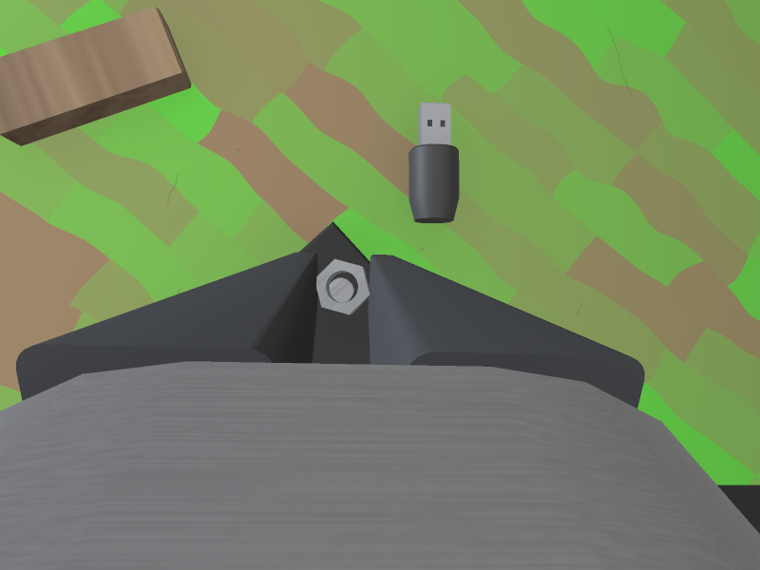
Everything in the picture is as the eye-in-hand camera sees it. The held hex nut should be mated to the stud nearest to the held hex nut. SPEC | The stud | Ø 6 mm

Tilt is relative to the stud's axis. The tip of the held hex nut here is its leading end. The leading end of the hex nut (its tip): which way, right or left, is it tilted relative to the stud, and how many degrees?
Right, 9°
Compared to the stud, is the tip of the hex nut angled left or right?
Right.
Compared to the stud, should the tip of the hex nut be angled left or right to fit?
Left.
